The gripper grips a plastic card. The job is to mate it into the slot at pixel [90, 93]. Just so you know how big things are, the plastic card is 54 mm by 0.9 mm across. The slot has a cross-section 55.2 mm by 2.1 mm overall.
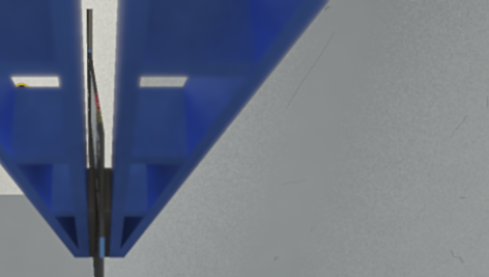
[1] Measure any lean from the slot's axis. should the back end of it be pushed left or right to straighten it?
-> left
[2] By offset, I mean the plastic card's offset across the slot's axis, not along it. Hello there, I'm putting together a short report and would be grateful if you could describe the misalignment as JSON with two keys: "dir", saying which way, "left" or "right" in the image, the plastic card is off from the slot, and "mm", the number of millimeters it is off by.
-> {"dir": "right", "mm": 0.6}
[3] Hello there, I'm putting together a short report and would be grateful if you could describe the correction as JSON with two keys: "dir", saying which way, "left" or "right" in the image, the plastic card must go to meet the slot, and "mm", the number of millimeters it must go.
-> {"dir": "left", "mm": 0.6}
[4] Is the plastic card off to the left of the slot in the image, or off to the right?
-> It's off to the right.
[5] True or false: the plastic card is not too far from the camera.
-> False
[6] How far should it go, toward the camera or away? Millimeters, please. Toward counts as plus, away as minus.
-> +9.5 mm
